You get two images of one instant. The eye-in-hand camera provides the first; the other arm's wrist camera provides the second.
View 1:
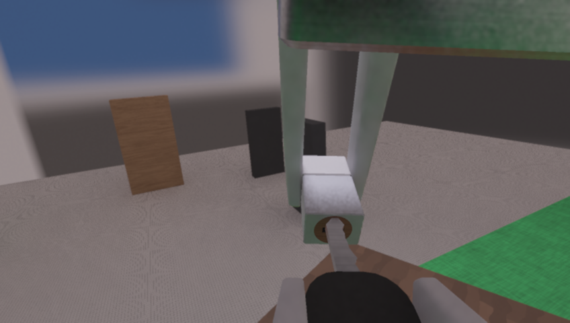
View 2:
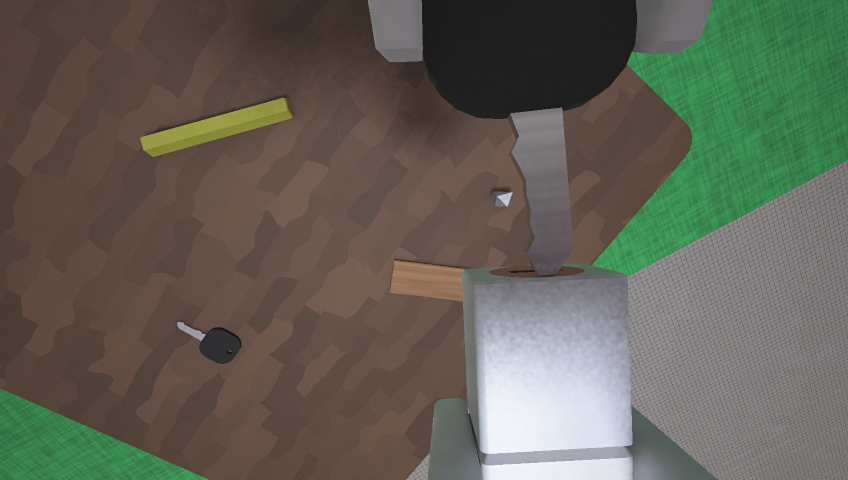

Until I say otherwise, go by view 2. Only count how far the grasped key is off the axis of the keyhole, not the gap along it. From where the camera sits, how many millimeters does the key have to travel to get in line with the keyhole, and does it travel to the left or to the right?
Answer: 1.3 mm, to the left
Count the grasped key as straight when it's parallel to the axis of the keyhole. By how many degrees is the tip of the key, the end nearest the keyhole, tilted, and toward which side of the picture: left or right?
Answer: 3° to the right
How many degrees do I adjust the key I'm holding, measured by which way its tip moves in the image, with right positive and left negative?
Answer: -3°
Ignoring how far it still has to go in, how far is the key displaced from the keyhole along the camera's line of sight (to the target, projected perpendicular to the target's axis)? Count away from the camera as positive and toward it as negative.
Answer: -4.5 mm
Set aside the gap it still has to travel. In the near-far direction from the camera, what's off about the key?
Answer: It's too near the camera.
